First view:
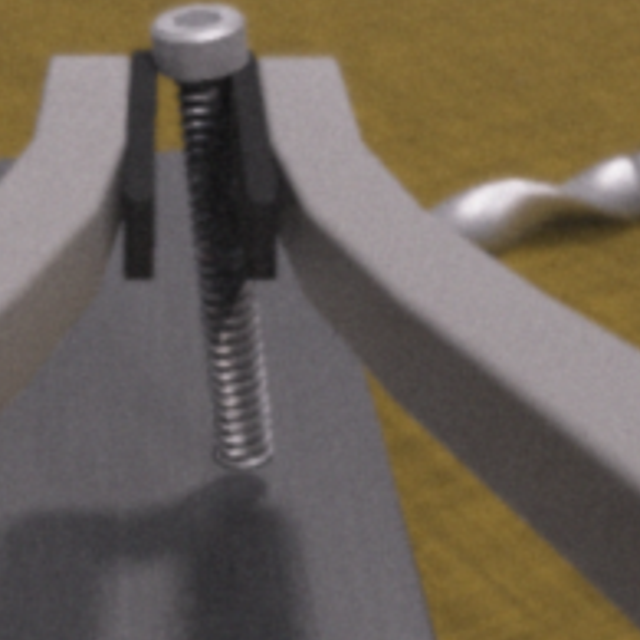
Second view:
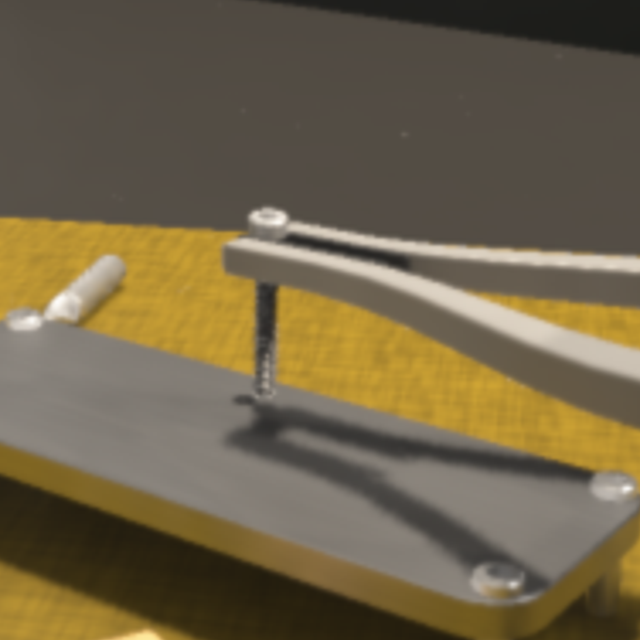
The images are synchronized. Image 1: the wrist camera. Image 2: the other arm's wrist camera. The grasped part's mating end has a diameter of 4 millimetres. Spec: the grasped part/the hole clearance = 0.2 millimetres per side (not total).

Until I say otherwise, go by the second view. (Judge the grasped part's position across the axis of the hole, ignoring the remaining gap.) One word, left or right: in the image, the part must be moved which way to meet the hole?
left
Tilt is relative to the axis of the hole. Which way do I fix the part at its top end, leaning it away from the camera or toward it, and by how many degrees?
Away from the camera, 5°
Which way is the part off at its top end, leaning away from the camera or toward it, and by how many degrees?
Toward the camera, 5°
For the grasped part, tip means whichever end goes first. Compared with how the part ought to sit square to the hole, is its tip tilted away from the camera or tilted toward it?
Away from the camera
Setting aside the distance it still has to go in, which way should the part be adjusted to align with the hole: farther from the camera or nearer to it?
Farther
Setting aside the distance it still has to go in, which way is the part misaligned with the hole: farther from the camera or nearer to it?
Nearer
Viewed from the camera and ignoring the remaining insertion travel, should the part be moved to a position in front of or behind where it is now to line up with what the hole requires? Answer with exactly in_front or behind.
behind
